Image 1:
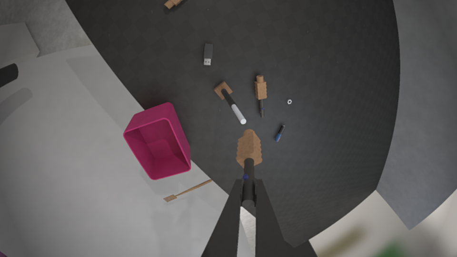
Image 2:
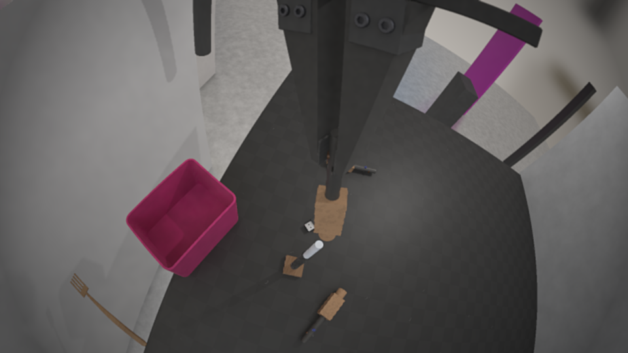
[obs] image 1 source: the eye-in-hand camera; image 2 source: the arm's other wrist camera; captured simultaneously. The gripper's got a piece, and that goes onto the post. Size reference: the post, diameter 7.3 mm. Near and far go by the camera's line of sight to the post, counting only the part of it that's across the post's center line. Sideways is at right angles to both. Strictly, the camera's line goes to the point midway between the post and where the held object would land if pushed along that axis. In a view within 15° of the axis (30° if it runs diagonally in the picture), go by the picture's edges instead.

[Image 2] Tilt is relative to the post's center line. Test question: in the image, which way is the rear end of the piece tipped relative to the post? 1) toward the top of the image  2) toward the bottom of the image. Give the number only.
1
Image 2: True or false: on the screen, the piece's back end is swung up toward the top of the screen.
True
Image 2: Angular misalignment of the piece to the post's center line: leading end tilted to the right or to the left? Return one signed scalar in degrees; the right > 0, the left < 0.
+13
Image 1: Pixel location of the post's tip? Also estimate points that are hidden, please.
[243, 121]
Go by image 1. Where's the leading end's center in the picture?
[249, 134]
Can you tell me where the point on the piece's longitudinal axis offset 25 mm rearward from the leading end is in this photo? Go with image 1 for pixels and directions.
[249, 147]
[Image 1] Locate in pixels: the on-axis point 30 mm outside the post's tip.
[251, 133]
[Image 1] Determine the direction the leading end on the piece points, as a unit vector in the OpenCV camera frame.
[0.10, -0.50, 0.86]
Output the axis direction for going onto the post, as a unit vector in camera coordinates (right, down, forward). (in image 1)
[-0.22, -0.49, 0.84]
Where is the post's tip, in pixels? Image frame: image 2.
[319, 244]
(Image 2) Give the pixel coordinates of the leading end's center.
[327, 233]
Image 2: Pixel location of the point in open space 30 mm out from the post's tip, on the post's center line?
[329, 235]
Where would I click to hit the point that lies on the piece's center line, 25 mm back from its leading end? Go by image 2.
[329, 215]
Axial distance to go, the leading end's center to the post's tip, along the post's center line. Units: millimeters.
29.5 mm
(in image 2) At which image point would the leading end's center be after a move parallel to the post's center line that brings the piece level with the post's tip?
[317, 243]
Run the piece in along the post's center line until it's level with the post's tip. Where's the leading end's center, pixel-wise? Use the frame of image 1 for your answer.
[241, 122]
